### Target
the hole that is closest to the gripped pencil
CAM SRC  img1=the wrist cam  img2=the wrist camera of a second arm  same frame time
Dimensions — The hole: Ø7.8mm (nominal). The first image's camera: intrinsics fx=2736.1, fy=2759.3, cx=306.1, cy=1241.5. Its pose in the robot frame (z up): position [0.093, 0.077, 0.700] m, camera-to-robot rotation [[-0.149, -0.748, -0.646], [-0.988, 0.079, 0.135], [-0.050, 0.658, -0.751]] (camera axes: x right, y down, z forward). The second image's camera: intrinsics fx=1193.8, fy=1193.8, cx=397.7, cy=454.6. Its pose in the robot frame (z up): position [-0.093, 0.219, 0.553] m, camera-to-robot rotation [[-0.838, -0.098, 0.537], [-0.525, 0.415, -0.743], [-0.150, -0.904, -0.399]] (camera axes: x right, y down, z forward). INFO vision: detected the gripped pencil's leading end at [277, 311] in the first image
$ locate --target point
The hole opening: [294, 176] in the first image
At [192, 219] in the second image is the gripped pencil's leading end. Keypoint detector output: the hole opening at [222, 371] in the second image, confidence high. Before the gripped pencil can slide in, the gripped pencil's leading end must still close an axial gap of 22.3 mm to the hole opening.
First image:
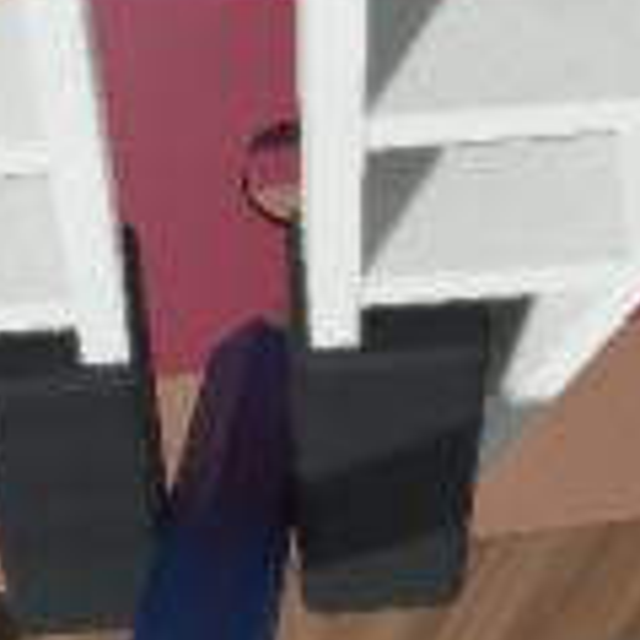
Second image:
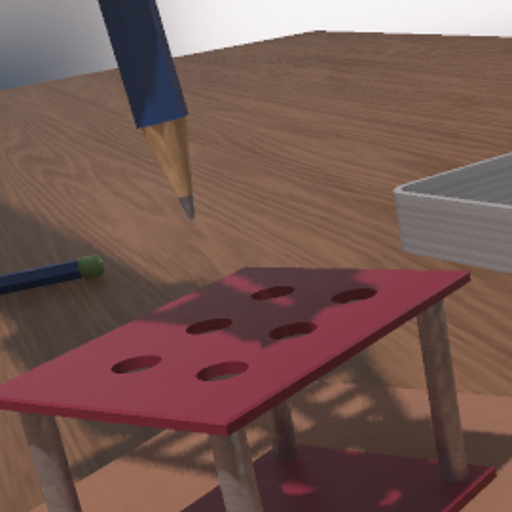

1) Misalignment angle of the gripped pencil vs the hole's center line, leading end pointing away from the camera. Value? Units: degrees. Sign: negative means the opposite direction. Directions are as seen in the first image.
6
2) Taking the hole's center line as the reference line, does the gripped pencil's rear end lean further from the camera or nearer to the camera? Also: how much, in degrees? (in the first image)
6° nearer
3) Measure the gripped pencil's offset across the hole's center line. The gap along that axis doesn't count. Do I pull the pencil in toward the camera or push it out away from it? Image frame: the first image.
Pull it in toward the camera, 0.7 mm.
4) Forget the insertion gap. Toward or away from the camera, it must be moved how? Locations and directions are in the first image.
Toward the camera
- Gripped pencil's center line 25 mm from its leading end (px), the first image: [249, 438]
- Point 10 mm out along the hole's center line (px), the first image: [286, 229]
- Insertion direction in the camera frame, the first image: [0.05, -0.66, 0.75]
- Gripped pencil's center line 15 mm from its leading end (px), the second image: [159, 109]
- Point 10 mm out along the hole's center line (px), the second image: [207, 305]
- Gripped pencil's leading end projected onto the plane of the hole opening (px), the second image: [226, 371]
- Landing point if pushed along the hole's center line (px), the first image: [295, 186]
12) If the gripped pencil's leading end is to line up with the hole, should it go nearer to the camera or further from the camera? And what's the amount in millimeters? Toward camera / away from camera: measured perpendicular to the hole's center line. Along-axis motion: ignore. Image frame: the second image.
0.5 mm further
